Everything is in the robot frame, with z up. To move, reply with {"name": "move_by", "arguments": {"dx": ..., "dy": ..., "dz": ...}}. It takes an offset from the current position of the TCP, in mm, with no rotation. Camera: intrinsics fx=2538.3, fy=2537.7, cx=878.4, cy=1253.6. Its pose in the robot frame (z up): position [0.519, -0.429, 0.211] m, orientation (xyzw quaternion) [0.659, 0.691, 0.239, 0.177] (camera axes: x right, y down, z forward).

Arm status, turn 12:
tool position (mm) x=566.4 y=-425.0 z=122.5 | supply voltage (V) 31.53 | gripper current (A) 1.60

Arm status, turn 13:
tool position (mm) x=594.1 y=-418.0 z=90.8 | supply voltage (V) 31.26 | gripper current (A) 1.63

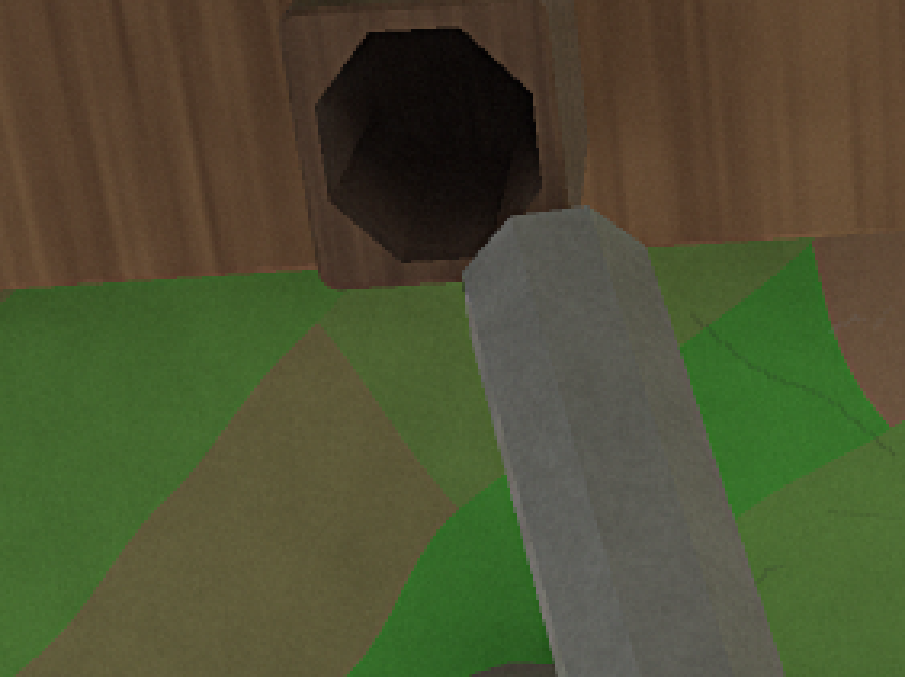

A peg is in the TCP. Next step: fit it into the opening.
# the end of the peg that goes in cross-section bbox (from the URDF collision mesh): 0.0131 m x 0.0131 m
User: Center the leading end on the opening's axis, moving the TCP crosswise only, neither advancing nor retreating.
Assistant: {"name": "move_by", "arguments": {"dx": -8.4, "dy": -8.9, "dz": 0.0}}
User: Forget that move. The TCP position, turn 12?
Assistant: x=566.4 y=-425.0 z=122.5
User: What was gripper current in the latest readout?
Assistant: 1.63 A
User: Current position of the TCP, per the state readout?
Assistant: x=594.1 y=-418.0 z=90.8
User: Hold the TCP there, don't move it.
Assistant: {"name": "move_by", "arguments": {"dx": 0.0, "dy": 0.0, "dz": 0.0}}
